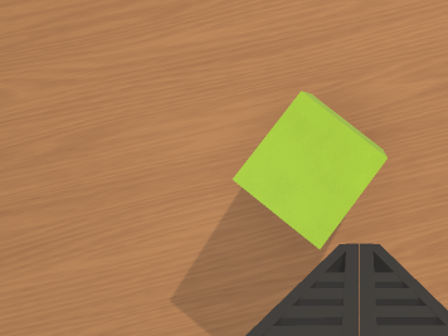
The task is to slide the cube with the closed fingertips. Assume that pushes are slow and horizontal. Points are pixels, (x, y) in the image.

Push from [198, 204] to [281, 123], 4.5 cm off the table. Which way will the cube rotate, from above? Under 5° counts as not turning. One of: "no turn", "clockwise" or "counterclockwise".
clockwise
